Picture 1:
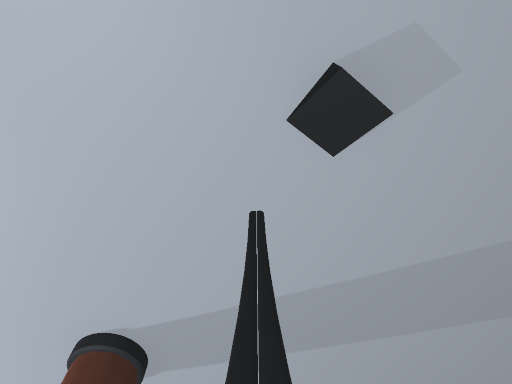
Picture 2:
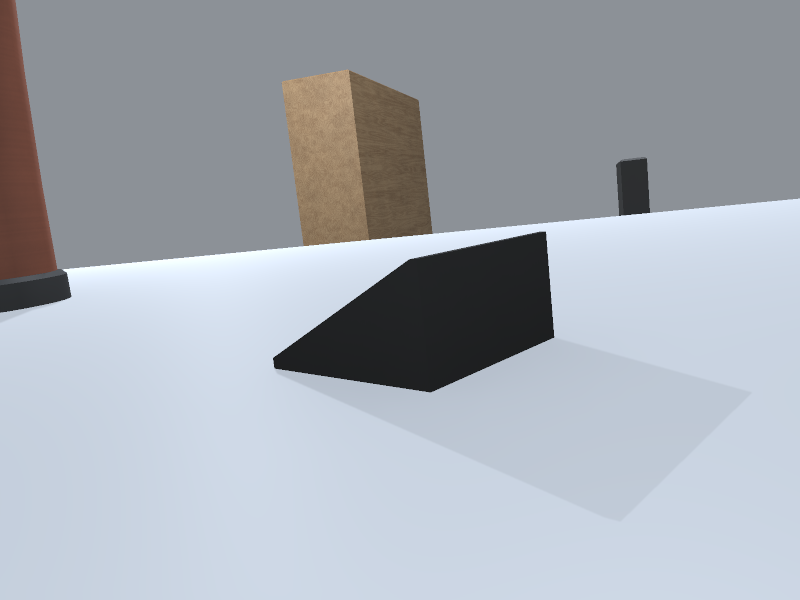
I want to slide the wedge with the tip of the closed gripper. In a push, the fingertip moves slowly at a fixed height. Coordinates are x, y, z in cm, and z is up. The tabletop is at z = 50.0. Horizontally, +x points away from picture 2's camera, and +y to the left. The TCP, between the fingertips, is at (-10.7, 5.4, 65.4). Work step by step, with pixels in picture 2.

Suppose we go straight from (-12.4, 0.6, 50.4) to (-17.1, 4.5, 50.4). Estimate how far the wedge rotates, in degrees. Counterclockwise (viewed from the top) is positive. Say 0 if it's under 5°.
Center of mass: (431, 318)
Path: (556, 293) to (450, 335)
Looking along the push, its line passes 0.1 cm left of the center of mass.
That leaves almost no lever to turn it.
Answer: 0
